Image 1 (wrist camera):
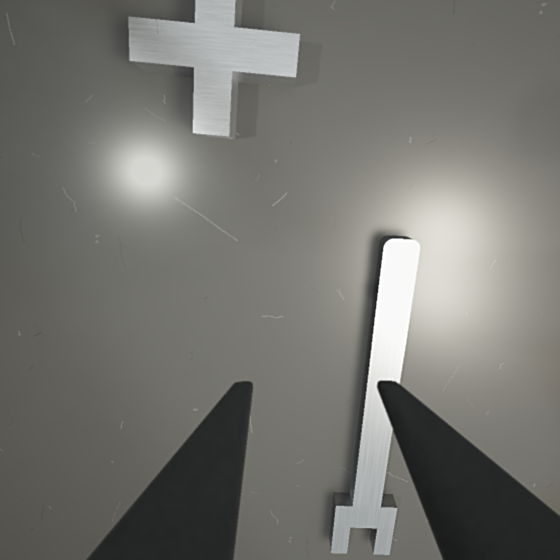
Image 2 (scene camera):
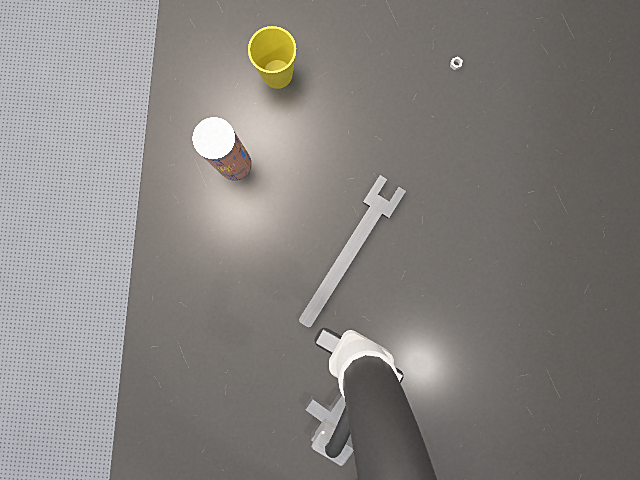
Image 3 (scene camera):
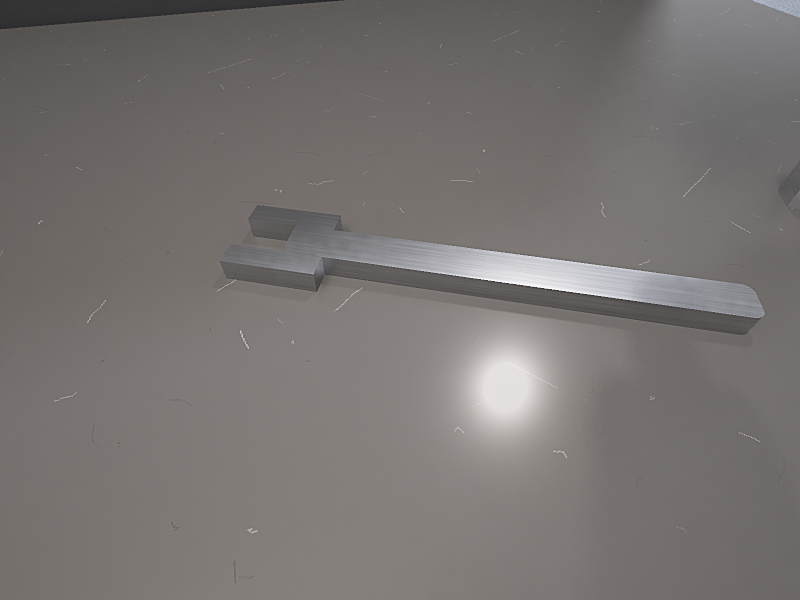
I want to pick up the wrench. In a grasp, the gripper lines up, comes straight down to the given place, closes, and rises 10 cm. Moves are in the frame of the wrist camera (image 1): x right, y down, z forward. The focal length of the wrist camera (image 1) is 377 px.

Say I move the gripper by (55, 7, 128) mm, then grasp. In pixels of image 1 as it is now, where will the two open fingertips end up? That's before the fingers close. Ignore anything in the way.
(350, 342) and (410, 341)

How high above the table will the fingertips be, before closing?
7 mm

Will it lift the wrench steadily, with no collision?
No
